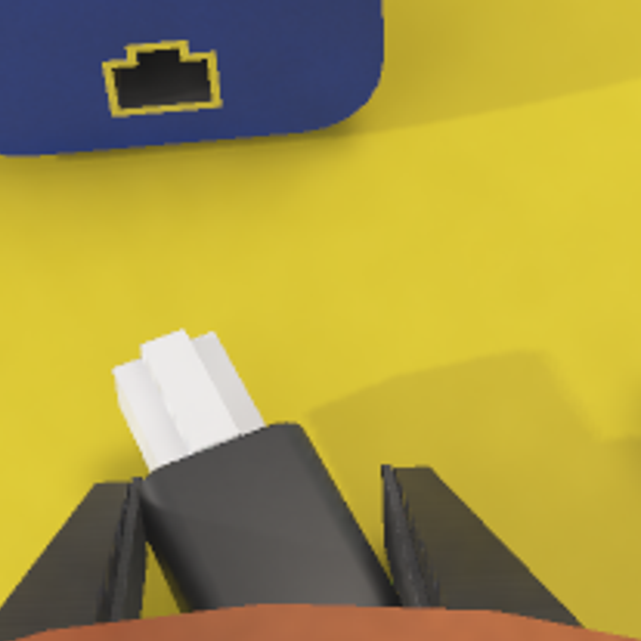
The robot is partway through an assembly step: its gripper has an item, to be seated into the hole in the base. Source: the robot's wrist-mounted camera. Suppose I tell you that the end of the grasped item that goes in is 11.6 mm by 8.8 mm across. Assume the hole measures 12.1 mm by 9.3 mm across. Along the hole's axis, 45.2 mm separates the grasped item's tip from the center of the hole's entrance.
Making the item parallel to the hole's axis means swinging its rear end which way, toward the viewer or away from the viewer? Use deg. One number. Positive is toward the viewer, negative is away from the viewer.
-1
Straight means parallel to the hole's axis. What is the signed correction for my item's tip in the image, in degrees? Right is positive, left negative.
21°
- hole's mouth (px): (162, 84)
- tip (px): (165, 367)
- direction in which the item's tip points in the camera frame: [-0.37, -0.69, 0.63]
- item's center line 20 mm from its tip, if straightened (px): (166, 526)
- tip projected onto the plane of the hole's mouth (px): (163, 89)
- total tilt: 21°
